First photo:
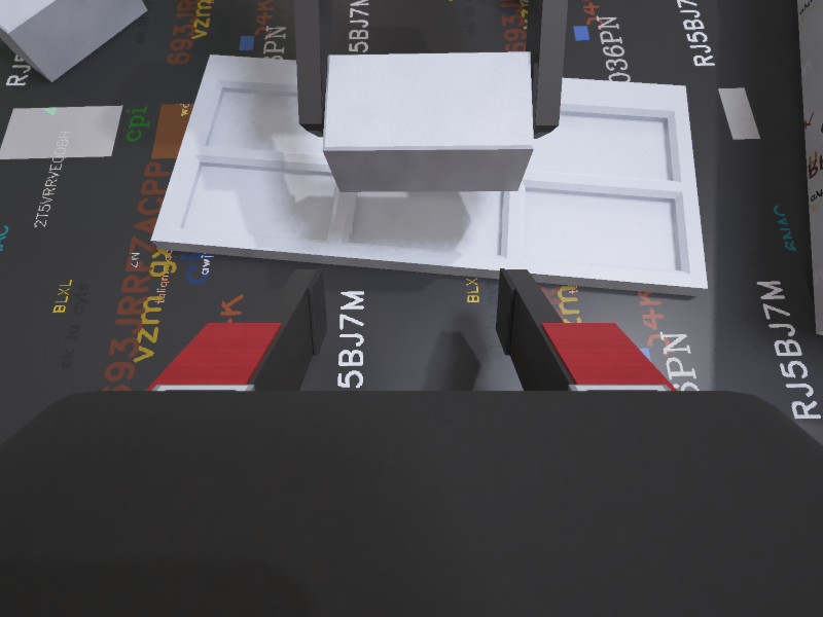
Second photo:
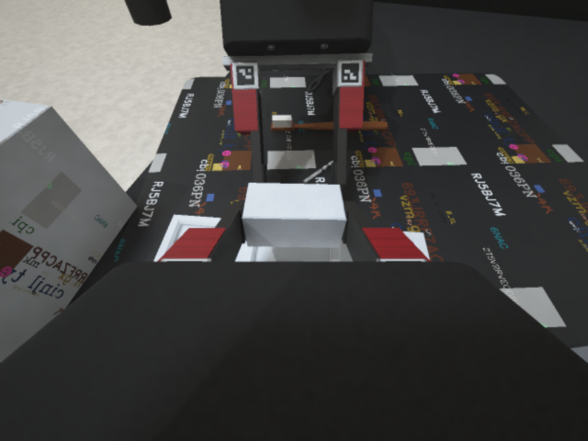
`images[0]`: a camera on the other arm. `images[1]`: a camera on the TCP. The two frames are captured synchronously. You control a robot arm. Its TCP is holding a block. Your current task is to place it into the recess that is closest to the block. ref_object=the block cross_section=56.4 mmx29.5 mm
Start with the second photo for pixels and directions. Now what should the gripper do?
Tilt the block's tail end 8 deg toward the camera, pivoting on its bottom. Turn it 5 deg clockwise, as seen from its tail end. Move the block 3.2 mm away from the camera. Then guide it straight in.

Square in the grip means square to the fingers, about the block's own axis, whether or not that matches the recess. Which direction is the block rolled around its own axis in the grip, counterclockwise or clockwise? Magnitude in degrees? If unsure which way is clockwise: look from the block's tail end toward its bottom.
0 deg

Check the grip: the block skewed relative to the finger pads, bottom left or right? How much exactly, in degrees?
Left, 2 deg
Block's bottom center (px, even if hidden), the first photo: [428, 150]
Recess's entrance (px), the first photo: [427, 210]
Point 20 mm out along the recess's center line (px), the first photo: [428, 180]
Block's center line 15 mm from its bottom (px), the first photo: [428, 124]
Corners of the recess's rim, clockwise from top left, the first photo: [359, 171], [505, 182], [501, 253], [347, 240]
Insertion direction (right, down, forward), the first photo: [0.02, 0.35, 0.94]
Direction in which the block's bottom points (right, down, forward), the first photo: [0.04, 0.21, 0.98]
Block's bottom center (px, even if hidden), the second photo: [293, 229]
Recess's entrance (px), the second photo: [292, 247]
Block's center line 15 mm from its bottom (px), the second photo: [293, 213]
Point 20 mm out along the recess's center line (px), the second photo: [293, 234]
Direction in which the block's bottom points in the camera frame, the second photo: [-0.03, 0.67, 0.74]
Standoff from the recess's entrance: 31.7 mm
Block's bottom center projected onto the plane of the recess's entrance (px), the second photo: [293, 251]
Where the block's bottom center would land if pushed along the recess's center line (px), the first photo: [427, 203]
